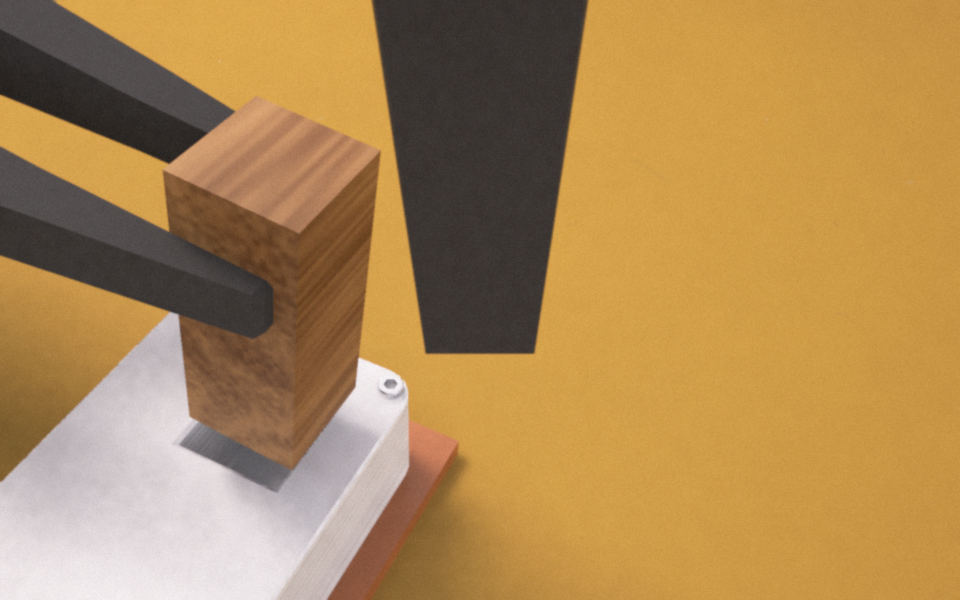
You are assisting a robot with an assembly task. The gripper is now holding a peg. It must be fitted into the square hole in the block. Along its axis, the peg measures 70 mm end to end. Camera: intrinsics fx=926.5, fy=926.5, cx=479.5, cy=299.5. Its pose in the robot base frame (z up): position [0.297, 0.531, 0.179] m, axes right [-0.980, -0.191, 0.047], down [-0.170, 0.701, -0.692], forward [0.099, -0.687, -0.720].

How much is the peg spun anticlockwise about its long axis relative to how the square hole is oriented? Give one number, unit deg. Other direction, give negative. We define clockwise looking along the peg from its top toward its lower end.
0
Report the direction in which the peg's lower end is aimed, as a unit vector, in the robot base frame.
[0.11, 0.01, -0.99]
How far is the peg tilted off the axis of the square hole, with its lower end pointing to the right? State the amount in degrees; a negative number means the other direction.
-6
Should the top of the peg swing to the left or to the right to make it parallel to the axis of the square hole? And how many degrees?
6° left
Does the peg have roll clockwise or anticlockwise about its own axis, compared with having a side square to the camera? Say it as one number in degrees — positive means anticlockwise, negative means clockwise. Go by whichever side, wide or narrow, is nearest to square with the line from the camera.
-34
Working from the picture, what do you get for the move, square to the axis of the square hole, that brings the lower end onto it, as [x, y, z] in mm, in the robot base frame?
[5.7, -1.7, 0.0]
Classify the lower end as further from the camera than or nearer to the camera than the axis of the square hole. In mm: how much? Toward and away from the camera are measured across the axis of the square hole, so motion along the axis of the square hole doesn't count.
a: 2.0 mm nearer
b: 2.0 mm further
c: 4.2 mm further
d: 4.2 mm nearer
d
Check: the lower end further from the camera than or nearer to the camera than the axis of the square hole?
nearer
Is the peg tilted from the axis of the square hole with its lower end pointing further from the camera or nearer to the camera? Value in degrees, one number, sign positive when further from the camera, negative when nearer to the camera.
3
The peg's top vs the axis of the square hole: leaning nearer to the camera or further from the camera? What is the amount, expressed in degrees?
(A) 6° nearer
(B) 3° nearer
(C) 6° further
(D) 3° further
B
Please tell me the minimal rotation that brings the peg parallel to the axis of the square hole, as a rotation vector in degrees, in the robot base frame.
[-1, 7, 0]
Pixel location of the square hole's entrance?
(260, 422)
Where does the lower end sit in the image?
(275, 401)
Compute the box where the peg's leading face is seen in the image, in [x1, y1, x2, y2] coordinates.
[189, 339, 355, 470]
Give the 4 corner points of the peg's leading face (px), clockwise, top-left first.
(259, 339), (355, 387), (292, 470), (189, 416)
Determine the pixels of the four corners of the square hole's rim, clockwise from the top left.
(246, 363), (339, 402), (275, 488), (177, 442)
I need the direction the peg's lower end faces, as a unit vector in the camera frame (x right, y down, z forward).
[-0.16, 0.68, 0.72]
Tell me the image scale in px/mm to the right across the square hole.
4.3
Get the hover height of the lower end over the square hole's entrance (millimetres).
11.8
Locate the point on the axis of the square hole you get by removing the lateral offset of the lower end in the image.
(253, 391)
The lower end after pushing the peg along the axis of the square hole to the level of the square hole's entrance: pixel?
(280, 432)
